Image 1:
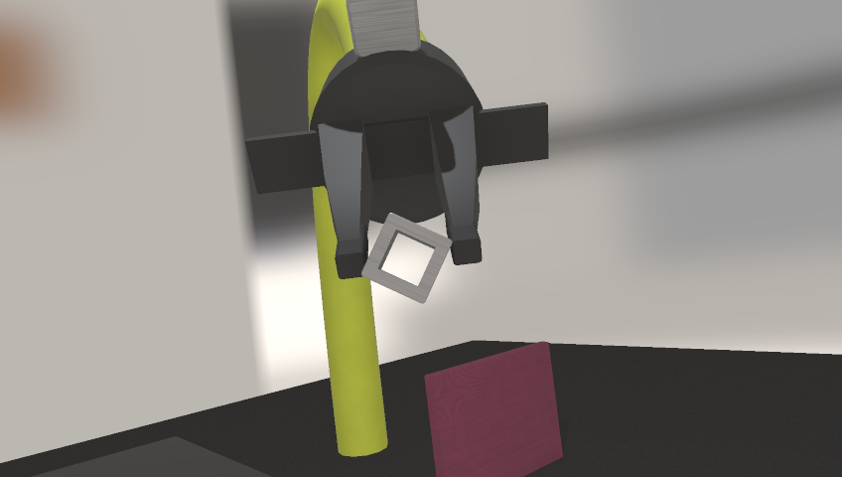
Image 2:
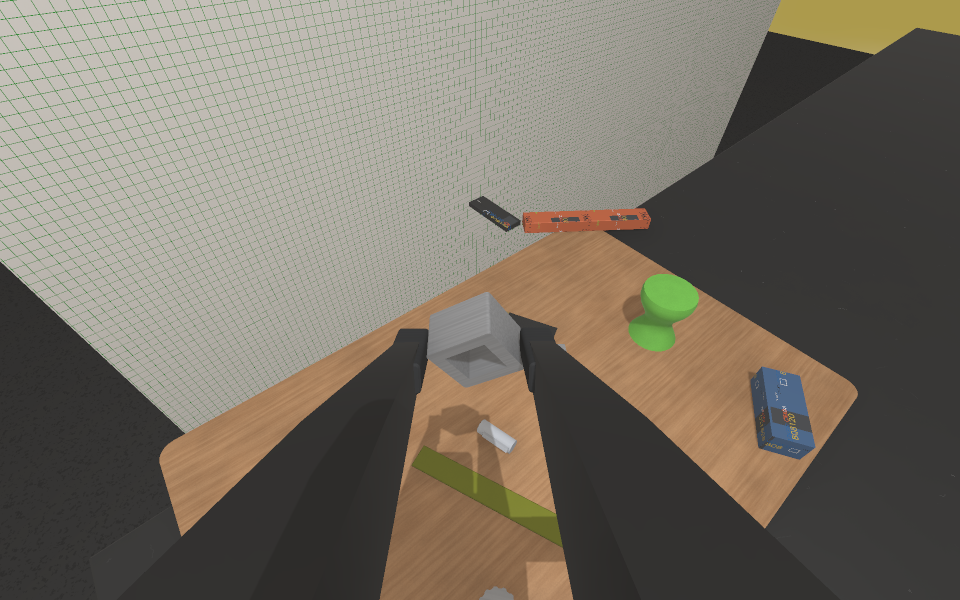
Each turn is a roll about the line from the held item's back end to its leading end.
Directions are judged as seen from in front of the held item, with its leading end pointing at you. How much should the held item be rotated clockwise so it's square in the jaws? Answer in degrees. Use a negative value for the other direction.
-32

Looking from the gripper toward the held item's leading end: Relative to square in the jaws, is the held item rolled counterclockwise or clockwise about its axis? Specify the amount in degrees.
Counterclockwise, 32 degrees

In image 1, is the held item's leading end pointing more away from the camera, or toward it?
Toward
